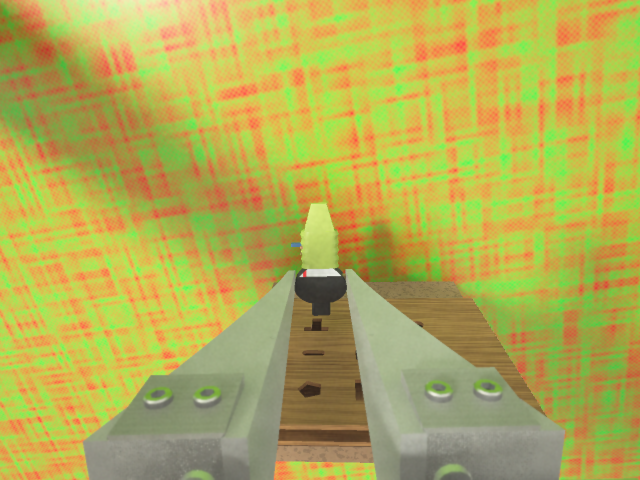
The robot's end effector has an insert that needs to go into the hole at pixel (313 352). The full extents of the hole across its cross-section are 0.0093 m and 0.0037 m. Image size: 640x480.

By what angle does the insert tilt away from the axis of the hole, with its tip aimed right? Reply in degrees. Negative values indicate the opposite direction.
-0.5
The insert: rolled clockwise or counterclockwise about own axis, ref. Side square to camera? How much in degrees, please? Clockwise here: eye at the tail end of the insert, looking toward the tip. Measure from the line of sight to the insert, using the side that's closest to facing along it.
0.0°
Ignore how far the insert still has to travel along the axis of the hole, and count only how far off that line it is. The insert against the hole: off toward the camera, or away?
away
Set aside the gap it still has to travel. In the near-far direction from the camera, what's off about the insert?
It's too far from the camera.
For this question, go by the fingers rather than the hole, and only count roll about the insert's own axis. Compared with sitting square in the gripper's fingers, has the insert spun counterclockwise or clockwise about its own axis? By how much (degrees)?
0.0°
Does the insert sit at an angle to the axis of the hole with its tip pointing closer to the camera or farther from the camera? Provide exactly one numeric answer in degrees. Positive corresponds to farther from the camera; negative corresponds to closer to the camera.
-7.2
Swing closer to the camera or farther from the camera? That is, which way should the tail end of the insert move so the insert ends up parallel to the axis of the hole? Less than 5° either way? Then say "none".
Closer
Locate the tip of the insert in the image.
(321, 314)
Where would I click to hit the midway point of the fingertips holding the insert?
(320, 276)
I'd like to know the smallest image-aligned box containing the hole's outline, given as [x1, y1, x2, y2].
[302, 350, 325, 355]
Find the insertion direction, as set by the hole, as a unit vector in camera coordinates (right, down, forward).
[0.03, 0.94, 0.34]
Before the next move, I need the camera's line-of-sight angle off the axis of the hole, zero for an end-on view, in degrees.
54.5°
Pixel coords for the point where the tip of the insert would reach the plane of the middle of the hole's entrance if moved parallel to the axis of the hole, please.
(321, 329)
